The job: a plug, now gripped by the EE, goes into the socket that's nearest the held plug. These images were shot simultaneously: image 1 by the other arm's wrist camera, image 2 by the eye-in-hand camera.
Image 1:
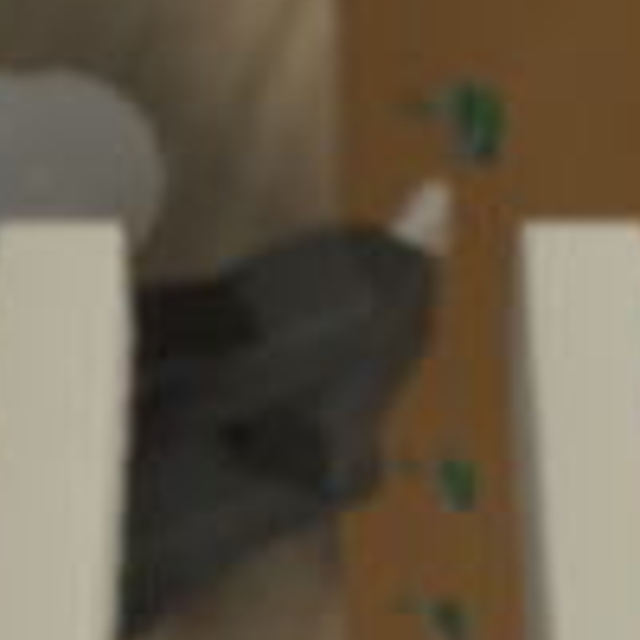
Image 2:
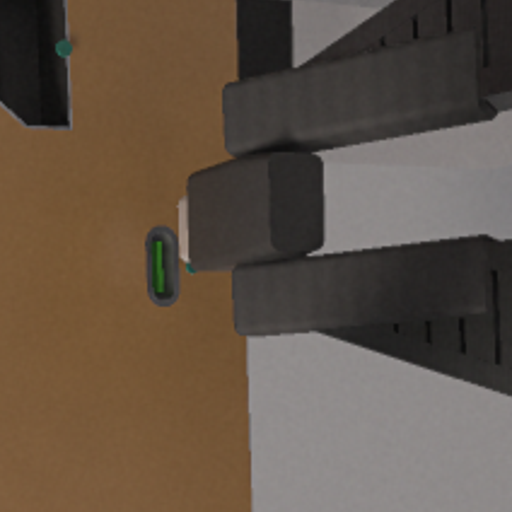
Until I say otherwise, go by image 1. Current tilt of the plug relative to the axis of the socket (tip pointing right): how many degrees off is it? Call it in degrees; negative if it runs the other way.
-1
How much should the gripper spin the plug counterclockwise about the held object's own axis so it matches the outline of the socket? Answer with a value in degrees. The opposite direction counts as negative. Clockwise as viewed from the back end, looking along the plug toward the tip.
0
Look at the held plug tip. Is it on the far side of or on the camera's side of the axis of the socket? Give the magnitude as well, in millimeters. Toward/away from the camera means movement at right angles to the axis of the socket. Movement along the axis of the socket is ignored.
far side, 3.8 mm
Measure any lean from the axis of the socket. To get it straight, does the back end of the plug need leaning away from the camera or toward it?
Away from the camera
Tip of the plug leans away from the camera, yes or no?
Yes
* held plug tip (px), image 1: (435,211)
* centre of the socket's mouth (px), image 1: (475,124)
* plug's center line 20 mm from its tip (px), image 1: (314,404)
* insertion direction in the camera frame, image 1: [0.49, -0.64, 0.60]
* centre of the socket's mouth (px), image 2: (162,266)
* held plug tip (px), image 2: (186,229)
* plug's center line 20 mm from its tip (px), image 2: (274,207)
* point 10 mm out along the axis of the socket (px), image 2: (201,257)
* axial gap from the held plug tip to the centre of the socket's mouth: 6.4 mm
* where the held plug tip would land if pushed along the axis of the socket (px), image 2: (162,236)
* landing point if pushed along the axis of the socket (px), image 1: (472,154)
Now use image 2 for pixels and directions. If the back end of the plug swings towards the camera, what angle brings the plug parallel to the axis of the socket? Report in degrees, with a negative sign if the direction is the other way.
-2
